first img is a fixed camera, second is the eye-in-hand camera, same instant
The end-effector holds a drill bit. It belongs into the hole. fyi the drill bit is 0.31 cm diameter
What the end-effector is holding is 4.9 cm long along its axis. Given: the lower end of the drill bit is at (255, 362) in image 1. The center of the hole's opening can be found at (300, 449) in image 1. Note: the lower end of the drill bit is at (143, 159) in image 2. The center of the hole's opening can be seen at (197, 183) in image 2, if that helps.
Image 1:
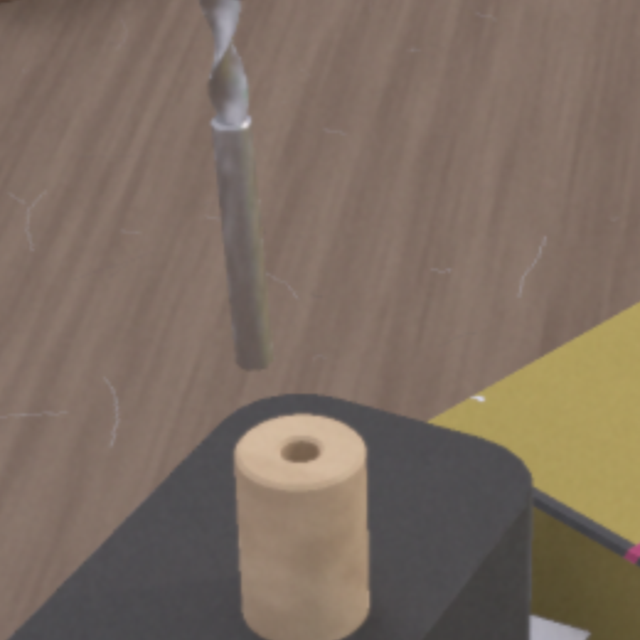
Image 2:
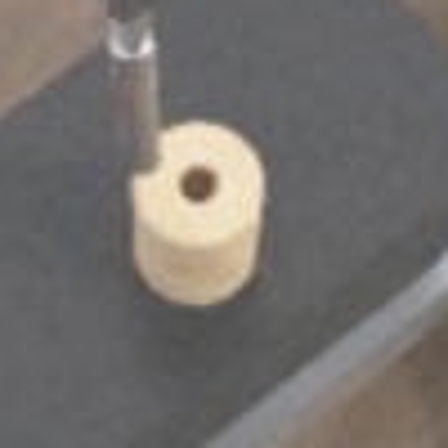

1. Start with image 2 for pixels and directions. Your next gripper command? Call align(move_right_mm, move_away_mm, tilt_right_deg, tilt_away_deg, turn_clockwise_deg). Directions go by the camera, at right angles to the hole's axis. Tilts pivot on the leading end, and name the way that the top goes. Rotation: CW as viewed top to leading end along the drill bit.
align(4.5, 2.1, 2, -2, 0)
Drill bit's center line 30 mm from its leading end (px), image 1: (221, 26)
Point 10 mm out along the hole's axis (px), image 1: (296, 350)
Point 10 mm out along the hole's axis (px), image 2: (199, 140)
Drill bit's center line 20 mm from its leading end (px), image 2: (132, 51)
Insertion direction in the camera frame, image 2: [0.01, 0.27, 0.96]
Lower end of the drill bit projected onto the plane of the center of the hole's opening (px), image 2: (144, 206)
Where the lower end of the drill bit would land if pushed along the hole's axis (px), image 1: (260, 475)
